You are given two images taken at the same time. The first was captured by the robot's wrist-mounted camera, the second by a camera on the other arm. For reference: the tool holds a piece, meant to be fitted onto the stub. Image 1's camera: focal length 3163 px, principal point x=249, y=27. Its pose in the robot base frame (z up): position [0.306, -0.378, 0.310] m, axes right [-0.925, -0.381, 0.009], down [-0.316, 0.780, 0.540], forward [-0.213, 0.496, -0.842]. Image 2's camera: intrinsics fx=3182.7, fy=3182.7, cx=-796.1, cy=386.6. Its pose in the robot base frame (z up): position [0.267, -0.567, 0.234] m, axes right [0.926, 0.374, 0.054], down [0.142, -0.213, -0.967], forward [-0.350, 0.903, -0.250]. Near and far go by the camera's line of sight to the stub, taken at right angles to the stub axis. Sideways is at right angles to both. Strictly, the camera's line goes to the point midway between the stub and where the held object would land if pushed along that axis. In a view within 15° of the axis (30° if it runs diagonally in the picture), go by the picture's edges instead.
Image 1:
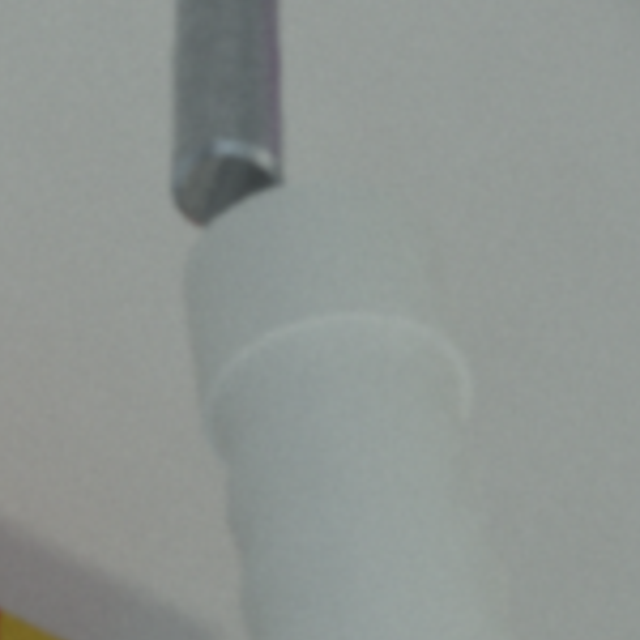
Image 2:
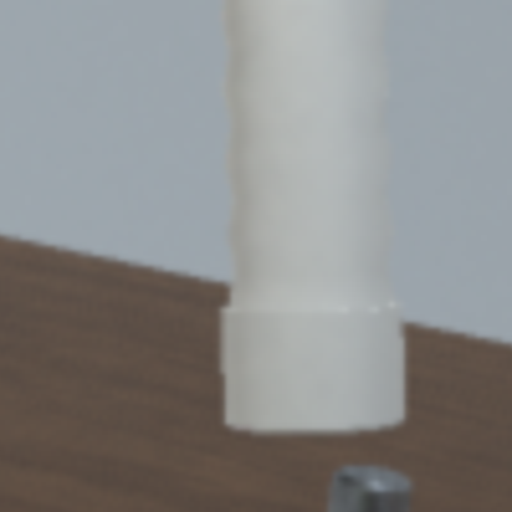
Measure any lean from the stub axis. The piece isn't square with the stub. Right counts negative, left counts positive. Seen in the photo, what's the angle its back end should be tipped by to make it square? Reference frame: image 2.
-9°
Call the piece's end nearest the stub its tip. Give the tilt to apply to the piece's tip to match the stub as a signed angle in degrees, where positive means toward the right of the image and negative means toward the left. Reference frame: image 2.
-9°
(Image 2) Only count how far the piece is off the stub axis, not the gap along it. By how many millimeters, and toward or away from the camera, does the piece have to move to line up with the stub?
0.9 mm toward the camera.
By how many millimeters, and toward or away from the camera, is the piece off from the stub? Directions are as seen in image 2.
0.9 mm away from the camera.
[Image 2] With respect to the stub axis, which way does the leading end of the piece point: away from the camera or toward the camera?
toward
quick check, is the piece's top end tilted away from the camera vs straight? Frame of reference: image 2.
yes
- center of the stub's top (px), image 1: x=228, y=193
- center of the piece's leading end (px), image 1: x=311, y=269
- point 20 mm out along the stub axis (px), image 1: x=229, y=417
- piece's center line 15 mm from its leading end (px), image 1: x=349, y=471
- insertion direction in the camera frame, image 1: [-0.01, -0.54, 0.84]
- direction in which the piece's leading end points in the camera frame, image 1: [-0.12, -0.66, 0.74]
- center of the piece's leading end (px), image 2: x=314, y=423
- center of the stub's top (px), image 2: x=373, y=474
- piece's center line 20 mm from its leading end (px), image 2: x=308, y=196
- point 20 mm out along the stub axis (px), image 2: x=407, y=251
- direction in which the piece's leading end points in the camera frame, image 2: [0.06, 0.99, 0.09]
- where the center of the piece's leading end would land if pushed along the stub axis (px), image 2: x=308, y=462
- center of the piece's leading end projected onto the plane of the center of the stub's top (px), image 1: x=310, y=232
